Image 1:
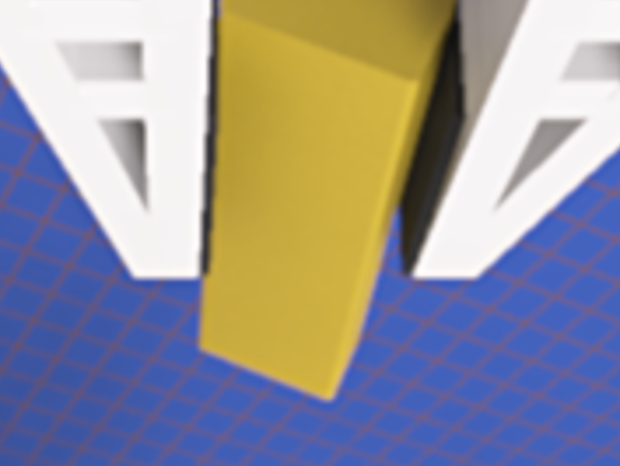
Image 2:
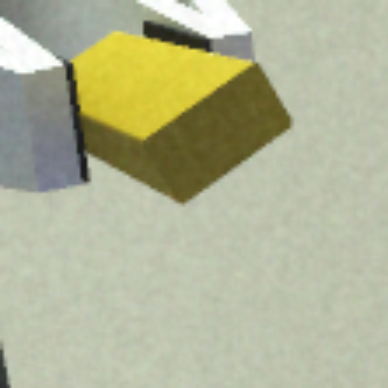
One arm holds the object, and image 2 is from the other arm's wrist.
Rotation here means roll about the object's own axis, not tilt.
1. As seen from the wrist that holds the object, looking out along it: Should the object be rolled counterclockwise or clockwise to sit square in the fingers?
Counterclockwise

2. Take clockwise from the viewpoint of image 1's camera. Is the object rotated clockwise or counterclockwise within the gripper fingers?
Clockwise

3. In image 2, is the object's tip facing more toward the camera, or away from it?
Toward

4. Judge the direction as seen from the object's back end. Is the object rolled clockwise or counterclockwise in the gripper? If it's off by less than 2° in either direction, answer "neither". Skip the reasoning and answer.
Clockwise

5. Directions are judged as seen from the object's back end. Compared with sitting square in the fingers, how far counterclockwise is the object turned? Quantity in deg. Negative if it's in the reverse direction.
-23.7
